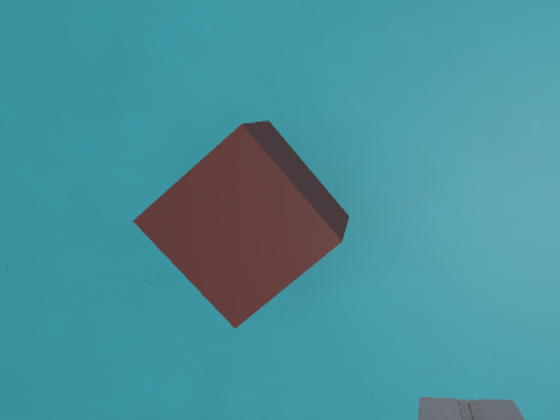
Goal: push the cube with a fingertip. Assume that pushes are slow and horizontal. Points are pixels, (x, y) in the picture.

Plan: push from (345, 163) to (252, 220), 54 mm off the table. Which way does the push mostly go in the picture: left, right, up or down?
left

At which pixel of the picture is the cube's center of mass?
(252, 218)

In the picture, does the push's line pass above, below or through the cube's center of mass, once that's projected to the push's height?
Through it

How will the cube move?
It slides along with almost no turn.
